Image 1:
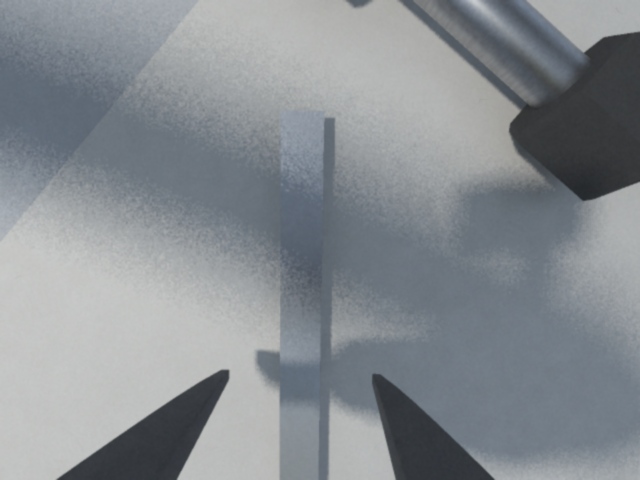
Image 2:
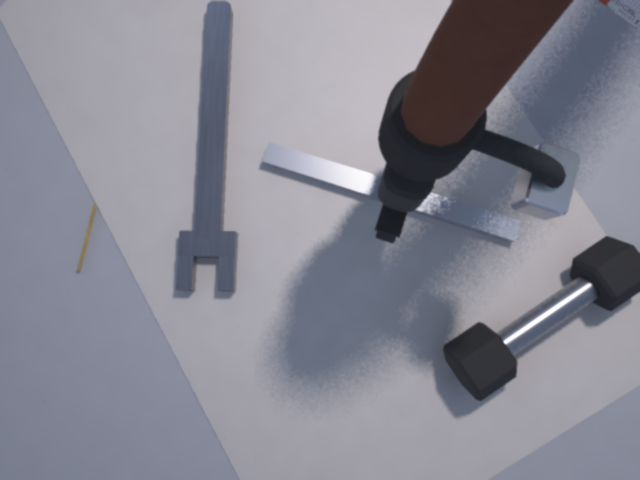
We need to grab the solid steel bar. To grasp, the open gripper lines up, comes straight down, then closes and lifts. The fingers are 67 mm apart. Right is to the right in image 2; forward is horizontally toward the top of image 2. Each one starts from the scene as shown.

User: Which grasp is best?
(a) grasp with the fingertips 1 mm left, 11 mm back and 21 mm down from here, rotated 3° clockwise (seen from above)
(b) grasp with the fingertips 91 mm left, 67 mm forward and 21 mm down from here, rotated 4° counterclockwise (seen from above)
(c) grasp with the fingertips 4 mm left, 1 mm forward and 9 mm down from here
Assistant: (a)
